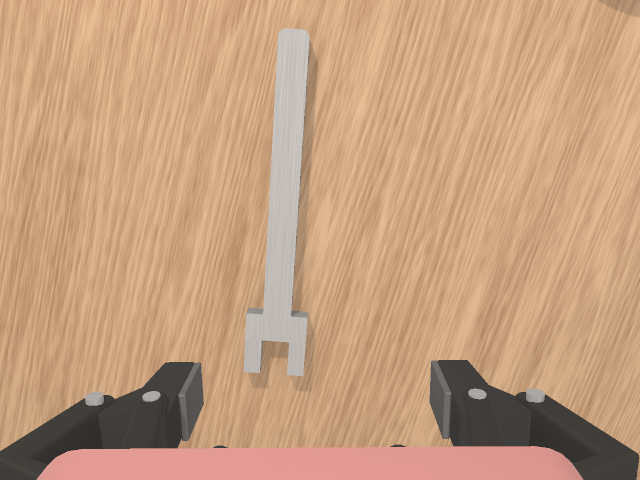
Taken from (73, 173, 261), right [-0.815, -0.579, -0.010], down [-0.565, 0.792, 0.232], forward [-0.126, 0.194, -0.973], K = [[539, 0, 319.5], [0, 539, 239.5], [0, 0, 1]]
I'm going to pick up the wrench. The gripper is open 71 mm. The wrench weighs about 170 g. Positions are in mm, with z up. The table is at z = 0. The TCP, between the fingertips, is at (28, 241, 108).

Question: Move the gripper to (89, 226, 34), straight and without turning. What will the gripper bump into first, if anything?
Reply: Nothing
